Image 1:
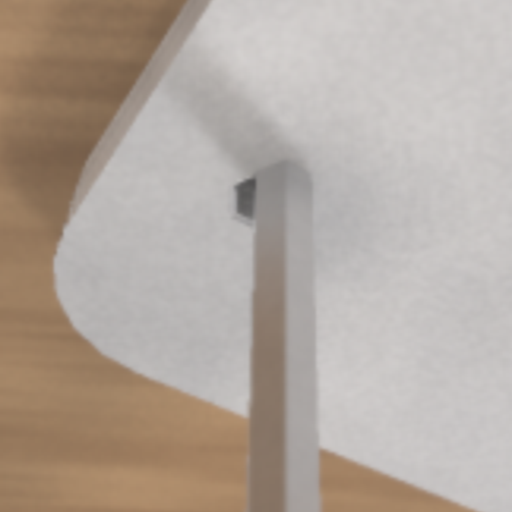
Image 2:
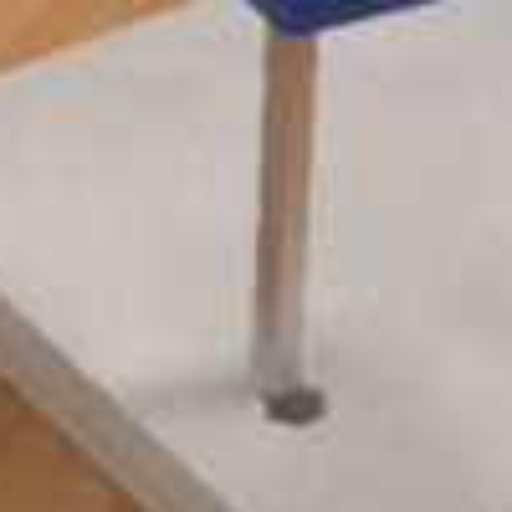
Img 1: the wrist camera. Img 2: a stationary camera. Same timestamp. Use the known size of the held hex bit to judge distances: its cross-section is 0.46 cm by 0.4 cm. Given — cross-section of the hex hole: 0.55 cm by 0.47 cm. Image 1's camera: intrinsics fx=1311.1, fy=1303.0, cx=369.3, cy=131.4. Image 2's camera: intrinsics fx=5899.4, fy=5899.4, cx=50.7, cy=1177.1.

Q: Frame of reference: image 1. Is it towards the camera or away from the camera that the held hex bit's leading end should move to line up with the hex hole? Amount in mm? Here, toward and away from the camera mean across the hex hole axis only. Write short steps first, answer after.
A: Image 1: leading end at [283, 181], hex hole at [266, 203]
Image 2: leading end at [275, 383], hex hole at [295, 403]
Let g be the gap along the axis, d the offset away from image 1's camera, and s the offset to the right in image 1
s ≈ 1.1 mm
In image 1 it looks -1.7 mm out along the axis: 0.66 g + 0.75 d - 0.01 s = -1.7
In image 2 it looks 1.6 mm out along the axis: 0.8 g - 0.32 d + 0.51 s = 1.6
Solving: g = 0.3 mm, d = -2.5 mm
=> away, 2.5 mm

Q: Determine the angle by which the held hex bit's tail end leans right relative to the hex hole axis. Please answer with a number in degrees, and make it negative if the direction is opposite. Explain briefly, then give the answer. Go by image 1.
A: Leading end at [283, 181]
20 mm back along its center line: [282, 388]
If it were straight, that would be at [259, 387]
The difference has a component of 23.3 px right
At about 16.23 px/mm, that's 23.3 / 16.23 = 1.4 mm
Its tail end leans asin(1.4 / 20) = 4° that way, so its leading end points left
=> 4

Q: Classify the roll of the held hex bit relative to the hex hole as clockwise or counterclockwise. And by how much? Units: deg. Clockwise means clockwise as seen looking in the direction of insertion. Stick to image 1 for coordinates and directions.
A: clockwise, 5 degrees
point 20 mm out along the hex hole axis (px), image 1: [239, 408]
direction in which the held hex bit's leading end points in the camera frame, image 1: [-0.05, -0.61, 0.79]
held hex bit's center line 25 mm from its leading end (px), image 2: [288, 112]
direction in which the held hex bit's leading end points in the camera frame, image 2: [-0.01, 0.75, 0.66]
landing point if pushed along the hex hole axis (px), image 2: [275, 386]
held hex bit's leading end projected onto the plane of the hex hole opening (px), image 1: [283, 179]
